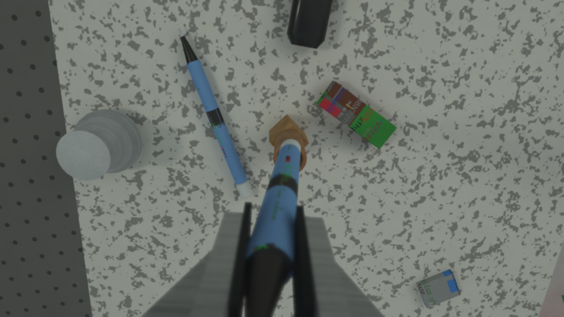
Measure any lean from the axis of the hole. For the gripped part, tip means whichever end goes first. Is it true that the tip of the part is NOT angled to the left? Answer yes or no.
yes

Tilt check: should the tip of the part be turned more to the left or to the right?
left

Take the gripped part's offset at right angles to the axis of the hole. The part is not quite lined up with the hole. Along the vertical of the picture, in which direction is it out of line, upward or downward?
Upward

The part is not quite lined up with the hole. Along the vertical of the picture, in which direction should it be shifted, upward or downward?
Downward
